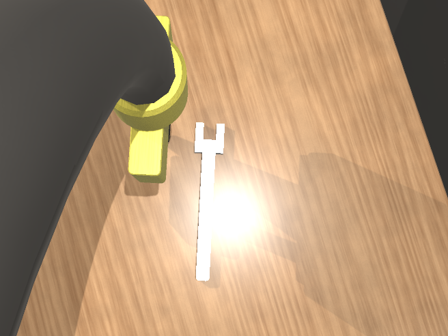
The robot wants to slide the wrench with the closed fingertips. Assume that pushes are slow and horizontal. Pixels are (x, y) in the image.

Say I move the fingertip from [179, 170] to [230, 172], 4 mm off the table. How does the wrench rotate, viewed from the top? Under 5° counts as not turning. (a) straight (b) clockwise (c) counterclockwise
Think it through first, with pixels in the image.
In the image, it goes mostly right.
The center of mass is at [206, 193].
The push's line passes above the center of mass.
Pushing right, above the center of mass, turns it clockwise.
Answer: b
